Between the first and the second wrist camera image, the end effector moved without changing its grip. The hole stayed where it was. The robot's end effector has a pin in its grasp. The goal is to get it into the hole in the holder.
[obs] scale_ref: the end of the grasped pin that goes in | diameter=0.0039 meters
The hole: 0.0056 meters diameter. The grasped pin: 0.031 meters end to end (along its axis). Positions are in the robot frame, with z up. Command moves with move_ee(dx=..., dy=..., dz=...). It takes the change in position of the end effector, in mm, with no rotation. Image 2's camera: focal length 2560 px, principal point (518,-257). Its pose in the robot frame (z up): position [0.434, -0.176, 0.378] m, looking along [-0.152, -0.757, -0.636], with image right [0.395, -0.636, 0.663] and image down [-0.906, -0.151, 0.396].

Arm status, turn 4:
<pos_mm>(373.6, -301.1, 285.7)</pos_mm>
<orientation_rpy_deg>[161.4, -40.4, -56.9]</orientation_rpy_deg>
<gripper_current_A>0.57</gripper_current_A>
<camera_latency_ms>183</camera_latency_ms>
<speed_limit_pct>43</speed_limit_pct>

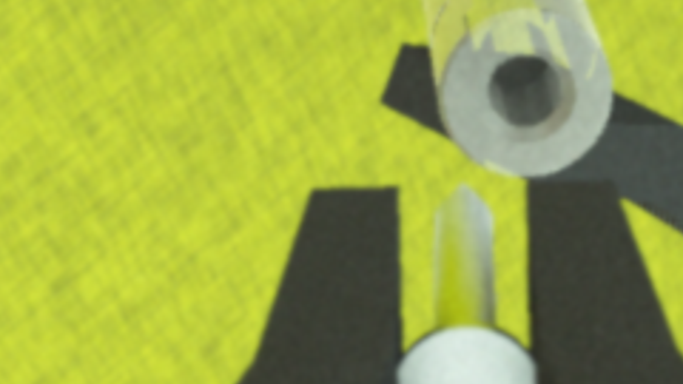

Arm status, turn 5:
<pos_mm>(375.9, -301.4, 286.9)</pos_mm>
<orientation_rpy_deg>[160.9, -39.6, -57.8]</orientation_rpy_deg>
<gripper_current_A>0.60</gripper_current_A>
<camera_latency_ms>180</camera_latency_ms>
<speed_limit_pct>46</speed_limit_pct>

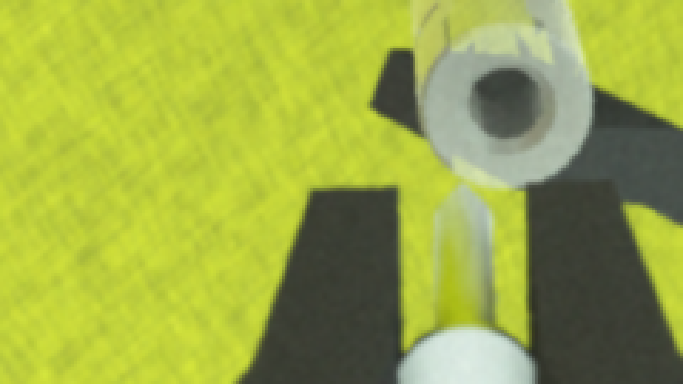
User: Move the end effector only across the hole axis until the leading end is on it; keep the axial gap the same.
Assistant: move_ee(dx=3.0, dy=-2.0, dz=1.9)
